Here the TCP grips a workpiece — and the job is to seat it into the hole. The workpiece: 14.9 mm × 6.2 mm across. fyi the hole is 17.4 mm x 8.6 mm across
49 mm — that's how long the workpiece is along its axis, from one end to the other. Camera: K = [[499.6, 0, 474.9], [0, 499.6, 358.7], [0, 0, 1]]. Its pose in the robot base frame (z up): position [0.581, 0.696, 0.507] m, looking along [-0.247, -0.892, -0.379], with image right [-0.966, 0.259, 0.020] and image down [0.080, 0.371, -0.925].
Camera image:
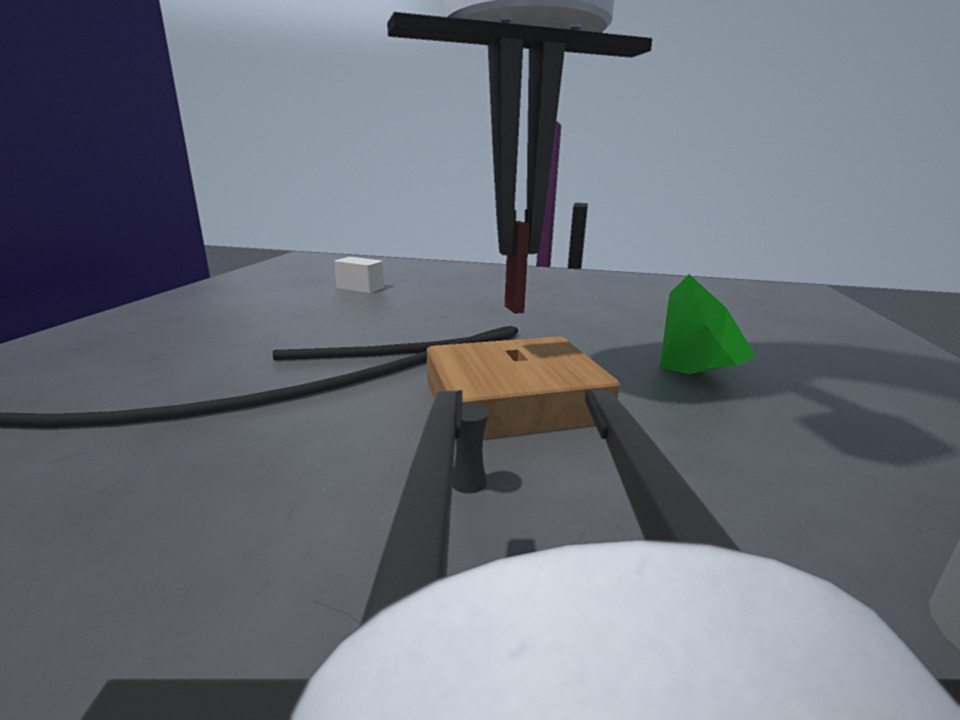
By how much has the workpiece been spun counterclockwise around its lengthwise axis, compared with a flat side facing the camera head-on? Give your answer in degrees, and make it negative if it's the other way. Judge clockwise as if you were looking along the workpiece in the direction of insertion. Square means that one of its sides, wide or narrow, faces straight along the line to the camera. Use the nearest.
24
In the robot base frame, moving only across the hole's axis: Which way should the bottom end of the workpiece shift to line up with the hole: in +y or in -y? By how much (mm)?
+y, 7.7 mm
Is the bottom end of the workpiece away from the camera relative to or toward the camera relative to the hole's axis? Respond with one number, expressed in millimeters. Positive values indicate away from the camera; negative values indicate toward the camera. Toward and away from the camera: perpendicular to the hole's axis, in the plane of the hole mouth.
7.2
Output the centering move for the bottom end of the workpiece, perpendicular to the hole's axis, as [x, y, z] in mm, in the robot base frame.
[0.1, 7.7, 0.0]
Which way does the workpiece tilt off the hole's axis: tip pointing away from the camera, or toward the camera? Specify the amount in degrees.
0 deg
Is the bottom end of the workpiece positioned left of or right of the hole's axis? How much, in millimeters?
Left, 2.6 mm
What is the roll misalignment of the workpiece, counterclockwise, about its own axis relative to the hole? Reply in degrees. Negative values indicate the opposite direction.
4
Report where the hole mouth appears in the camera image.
[516, 355]
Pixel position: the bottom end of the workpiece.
[514, 310]
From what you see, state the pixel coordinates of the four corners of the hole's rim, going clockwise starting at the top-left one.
[504, 350], [518, 349], [528, 360], [514, 361]
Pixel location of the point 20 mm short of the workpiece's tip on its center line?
[515, 275]
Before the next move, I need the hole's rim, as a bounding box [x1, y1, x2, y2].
[504, 349, 528, 361]
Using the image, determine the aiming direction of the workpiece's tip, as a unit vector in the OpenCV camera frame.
[-0.02, 0.93, 0.38]
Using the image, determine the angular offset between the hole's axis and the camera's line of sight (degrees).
68 deg
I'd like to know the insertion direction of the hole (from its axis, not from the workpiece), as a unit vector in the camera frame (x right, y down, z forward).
[-0.02, 0.93, 0.38]
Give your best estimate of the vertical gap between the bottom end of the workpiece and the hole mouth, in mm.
24.7 mm
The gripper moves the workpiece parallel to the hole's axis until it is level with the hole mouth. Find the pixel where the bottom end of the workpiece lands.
[512, 350]
